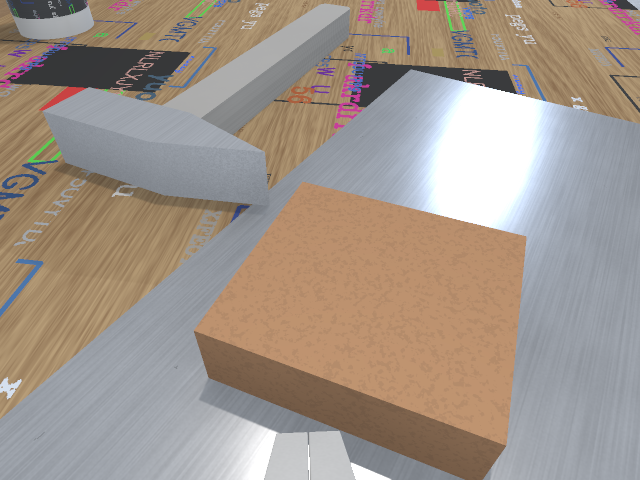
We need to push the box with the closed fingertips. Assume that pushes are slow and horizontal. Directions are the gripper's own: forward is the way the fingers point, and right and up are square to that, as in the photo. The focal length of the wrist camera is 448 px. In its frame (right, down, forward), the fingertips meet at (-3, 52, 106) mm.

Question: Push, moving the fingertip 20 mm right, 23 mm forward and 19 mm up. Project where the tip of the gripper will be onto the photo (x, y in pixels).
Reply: (377, 347)

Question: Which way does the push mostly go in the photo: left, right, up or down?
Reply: up

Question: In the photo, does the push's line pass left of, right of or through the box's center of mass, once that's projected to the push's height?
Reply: Right of it

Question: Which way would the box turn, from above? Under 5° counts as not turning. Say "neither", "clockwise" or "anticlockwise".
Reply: anticlockwise

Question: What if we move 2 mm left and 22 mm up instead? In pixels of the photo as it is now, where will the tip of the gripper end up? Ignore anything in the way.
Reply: (295, 366)

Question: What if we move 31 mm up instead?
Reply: (307, 329)
